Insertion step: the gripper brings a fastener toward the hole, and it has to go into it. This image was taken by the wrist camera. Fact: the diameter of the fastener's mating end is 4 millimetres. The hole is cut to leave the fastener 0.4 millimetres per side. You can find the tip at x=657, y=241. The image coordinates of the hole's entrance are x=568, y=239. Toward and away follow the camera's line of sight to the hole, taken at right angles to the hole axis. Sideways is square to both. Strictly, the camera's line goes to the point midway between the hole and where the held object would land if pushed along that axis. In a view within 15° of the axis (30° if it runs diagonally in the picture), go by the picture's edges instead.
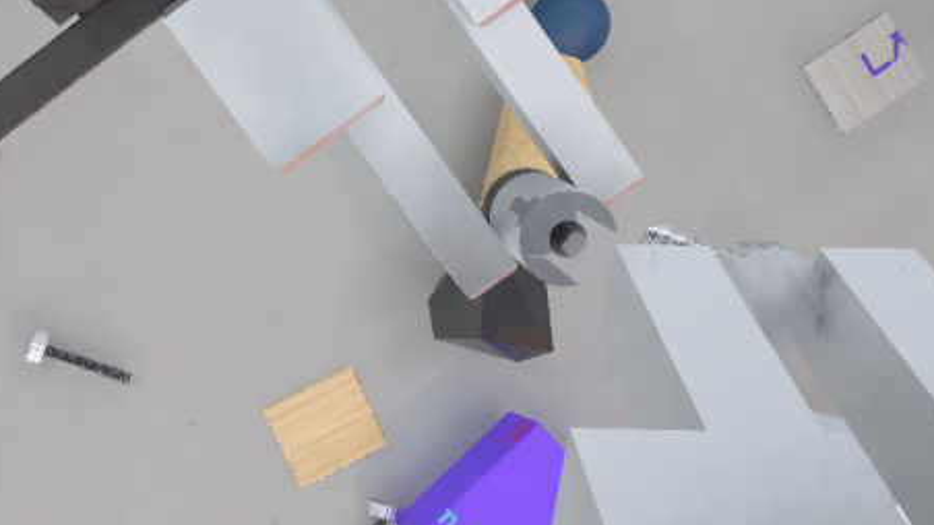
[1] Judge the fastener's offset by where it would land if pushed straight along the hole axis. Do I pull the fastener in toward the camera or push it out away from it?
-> Pull it in toward the camera, 1.0 mm.

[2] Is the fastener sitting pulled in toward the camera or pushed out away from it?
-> Pushed out away from the camera, 1.0 mm.
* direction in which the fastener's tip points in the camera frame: [0.04, -0.19, 0.98]
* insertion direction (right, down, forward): [0.04, -0.19, 0.98]
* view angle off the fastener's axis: 20.4°
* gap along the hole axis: 23.6 mm
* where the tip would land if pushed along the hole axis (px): x=597, y=209
